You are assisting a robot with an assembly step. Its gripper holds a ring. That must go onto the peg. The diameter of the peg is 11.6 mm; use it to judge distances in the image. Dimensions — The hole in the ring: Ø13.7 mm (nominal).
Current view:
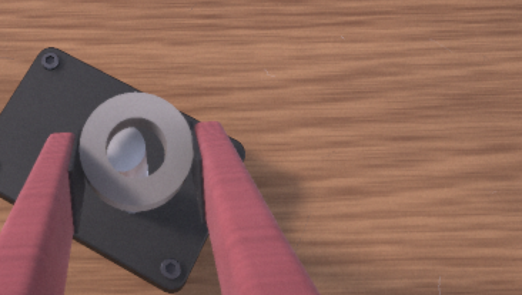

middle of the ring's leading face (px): [135, 155]
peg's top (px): [121, 147]
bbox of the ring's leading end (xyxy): [81, 103, 189, 211]
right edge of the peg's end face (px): [145, 147]
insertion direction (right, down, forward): [0.02, 0.42, 0.91]
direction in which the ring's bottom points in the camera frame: [-0.03, 0.40, 0.91]
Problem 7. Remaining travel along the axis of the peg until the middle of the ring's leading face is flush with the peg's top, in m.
Unclear from nearly end-on: roughly 0.0000 to 0.0160 m. A side view would settle it.
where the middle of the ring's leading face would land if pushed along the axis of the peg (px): [136, 160]
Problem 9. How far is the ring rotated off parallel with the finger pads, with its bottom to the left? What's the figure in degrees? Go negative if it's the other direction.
+3
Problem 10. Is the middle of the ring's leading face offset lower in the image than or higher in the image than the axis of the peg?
lower
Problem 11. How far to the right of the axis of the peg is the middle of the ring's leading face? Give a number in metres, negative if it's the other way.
+0.0037
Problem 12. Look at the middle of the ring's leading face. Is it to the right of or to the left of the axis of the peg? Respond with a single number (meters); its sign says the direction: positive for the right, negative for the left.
+0.0037
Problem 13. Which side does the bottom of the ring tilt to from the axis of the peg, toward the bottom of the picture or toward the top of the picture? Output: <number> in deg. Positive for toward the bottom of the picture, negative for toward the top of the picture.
-1
